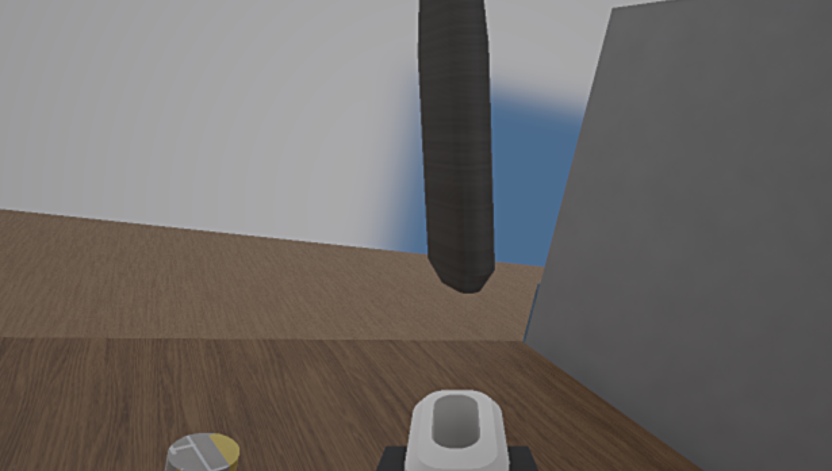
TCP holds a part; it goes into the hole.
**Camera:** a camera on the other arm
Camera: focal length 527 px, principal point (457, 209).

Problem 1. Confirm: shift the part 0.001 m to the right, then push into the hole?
No. That move goes the wrong way. Tilt the part's rear end 2° to the right, pivoting on its leading end. Twist it 30° clockwise, as seen from its rear end. Move the part 0.001 m to the left. Then slide it straight in.
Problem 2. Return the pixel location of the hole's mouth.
(455, 419)
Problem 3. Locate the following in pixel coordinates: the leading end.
(460, 285)
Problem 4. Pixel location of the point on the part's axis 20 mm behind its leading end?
(456, 171)
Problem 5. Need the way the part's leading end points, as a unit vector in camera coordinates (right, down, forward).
[0.04, 0.98, 0.18]
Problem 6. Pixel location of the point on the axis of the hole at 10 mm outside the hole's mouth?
(455, 366)
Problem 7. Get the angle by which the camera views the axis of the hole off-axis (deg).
60
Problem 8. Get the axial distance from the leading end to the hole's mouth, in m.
0.025
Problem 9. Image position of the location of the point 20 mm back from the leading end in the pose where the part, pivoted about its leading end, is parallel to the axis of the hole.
(460, 171)
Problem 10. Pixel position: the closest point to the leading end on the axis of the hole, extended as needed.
(455, 285)
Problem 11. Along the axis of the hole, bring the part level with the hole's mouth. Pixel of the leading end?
(460, 417)
